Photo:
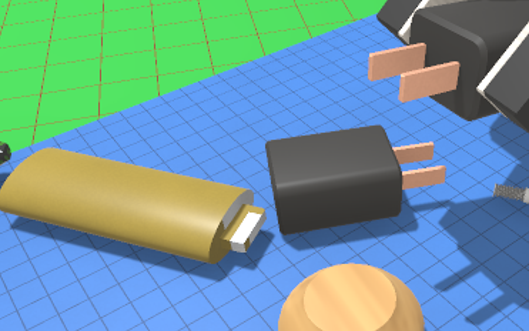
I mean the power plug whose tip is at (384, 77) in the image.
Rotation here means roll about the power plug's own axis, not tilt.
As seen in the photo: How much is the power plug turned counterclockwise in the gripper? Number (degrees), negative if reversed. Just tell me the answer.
4

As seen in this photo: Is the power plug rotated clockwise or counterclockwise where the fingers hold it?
counterclockwise
